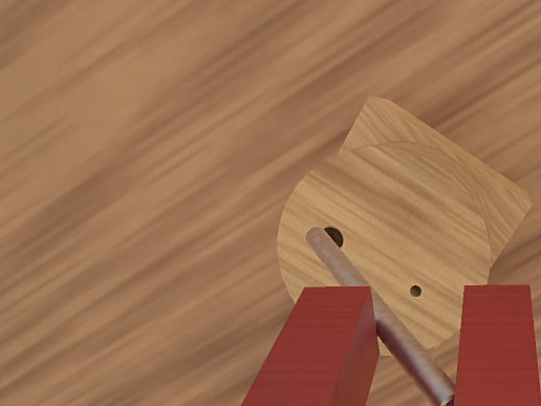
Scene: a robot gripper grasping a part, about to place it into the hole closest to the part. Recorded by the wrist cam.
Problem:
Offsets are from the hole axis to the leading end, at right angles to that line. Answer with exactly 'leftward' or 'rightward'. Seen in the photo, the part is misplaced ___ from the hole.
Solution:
rightward
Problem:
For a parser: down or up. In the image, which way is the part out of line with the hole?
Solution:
up
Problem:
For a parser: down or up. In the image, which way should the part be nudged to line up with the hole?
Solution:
down
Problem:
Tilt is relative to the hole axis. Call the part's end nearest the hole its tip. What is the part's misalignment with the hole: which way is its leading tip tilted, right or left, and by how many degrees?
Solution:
Left, 30 degrees
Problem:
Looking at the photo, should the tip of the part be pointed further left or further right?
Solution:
It should be pointed further right.
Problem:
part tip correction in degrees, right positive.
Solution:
30
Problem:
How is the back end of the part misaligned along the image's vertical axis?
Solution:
Tilted down
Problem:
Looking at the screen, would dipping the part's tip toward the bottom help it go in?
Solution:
Yes
